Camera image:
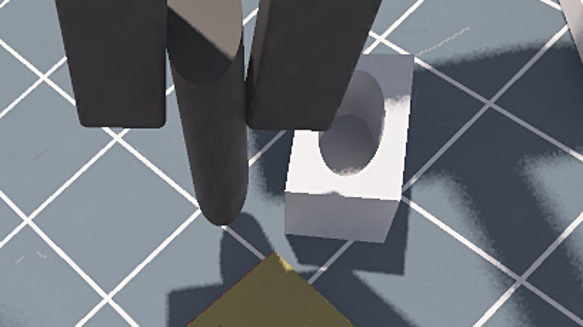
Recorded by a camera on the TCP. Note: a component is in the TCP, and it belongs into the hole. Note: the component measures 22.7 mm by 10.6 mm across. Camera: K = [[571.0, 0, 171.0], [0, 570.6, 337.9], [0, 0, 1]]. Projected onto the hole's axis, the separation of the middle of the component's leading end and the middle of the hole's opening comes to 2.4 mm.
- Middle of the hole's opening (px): (351, 121)
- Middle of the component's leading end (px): (220, 174)
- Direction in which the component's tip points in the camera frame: [0.15, 0.33, 0.93]
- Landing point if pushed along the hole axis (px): (221, 181)
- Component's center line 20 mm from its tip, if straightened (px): (209, 102)

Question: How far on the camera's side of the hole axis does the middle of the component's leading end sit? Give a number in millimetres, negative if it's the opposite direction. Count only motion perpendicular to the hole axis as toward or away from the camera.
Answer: 13

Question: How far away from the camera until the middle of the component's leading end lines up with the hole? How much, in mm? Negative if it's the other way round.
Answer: 13

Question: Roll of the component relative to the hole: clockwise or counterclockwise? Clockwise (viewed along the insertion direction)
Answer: Counterclockwise

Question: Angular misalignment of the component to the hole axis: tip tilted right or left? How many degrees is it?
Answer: 1° left

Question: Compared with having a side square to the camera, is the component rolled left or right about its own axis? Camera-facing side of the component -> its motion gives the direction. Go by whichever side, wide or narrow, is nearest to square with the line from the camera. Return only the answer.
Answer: Left
